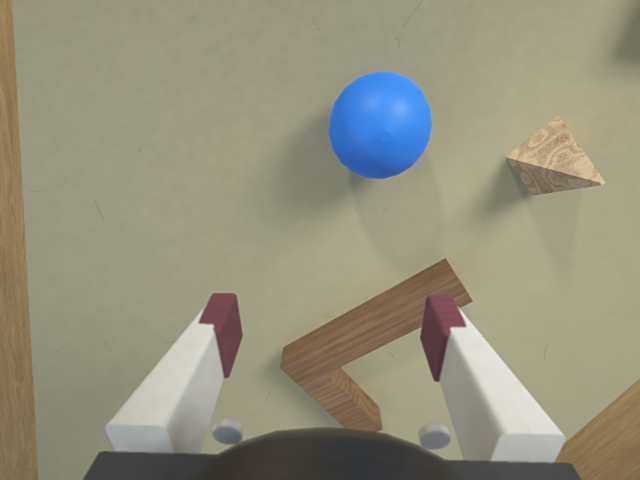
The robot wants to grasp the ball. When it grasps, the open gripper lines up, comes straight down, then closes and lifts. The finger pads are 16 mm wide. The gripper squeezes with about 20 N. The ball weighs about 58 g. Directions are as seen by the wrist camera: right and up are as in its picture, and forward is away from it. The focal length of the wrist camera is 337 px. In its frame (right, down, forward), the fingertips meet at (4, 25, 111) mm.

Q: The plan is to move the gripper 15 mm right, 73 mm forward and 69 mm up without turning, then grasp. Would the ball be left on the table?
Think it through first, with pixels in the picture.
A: Open fingertips: (299, 160) and (409, 159)
Their height above the table: 44 mm
Way in: a finger hits the ball at (415, 146).
Answer: Yes.

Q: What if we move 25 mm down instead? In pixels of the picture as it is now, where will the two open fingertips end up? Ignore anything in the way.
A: (240, 390) and (422, 393)

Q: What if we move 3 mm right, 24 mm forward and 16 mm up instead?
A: (260, 261) and (411, 262)

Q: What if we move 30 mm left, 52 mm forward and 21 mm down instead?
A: (204, 335) and (327, 337)

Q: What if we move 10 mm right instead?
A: (269, 315) and (452, 317)

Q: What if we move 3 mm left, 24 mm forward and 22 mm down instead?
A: (246, 357) and (396, 359)

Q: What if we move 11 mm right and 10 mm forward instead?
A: (275, 309) and (443, 311)

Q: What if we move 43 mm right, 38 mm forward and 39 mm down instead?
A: (357, 384) and (495, 386)

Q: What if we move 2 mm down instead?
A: (240, 321) and (422, 323)
